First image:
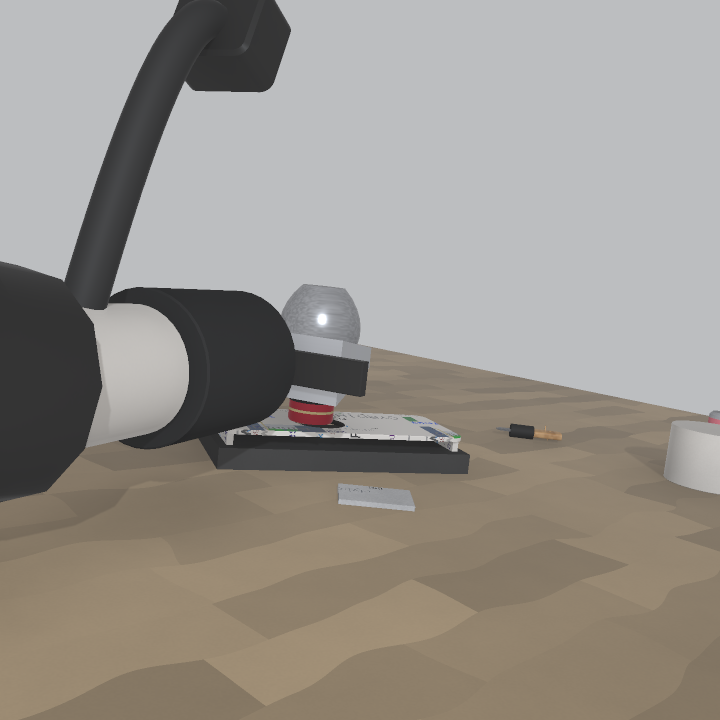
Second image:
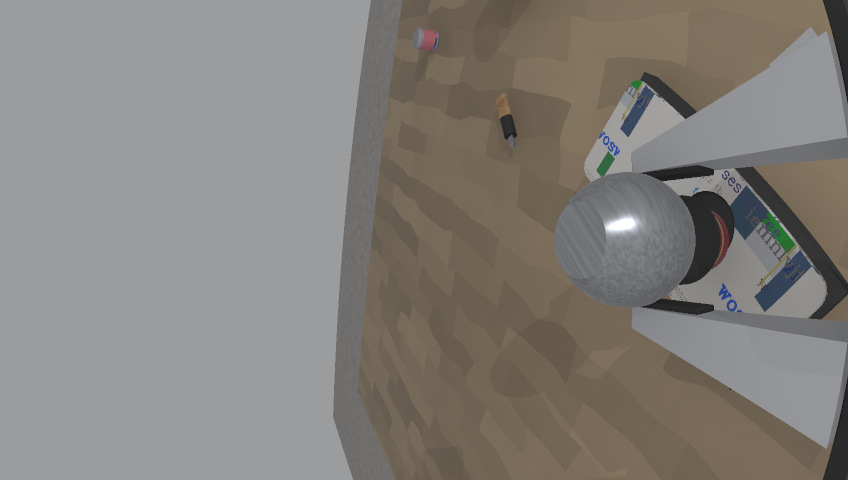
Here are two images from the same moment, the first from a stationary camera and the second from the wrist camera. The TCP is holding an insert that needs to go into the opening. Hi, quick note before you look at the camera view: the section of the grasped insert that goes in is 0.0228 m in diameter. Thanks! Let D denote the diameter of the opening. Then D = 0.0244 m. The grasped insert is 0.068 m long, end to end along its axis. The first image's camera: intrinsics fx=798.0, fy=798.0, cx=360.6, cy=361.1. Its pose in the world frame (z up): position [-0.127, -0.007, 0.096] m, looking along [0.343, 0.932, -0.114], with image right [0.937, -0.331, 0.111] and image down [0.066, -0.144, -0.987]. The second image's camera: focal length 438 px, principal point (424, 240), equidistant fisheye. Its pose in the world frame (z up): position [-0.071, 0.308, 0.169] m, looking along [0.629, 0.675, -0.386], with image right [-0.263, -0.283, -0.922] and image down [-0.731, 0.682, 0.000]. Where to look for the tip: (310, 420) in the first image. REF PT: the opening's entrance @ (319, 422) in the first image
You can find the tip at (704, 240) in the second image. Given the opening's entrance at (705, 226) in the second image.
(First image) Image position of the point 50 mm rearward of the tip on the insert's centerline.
(320, 322)
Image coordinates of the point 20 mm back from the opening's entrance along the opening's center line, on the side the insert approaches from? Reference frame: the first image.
(323, 383)
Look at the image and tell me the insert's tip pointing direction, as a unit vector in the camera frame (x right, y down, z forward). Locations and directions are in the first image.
[-0.11, 0.99, 0.11]
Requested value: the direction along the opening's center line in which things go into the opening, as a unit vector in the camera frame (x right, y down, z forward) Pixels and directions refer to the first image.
[-0.11, 0.99, 0.11]
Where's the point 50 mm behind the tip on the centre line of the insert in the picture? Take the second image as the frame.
(621, 240)
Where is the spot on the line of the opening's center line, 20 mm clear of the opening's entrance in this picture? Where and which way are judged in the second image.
(676, 224)
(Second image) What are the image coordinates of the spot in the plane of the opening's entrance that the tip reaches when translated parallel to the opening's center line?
(705, 240)
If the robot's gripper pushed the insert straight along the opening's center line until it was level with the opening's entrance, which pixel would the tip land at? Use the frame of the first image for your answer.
(310, 420)
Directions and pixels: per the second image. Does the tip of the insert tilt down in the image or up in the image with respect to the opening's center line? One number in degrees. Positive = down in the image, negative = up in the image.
0.0
